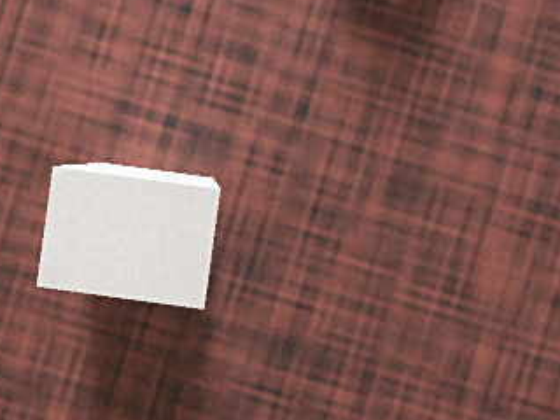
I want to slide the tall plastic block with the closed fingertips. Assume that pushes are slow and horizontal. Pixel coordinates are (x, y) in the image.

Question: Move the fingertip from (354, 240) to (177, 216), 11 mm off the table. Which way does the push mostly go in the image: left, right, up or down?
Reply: left

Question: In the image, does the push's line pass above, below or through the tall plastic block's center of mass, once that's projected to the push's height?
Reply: Through it

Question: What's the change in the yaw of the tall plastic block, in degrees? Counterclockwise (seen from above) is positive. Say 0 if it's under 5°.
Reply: 0
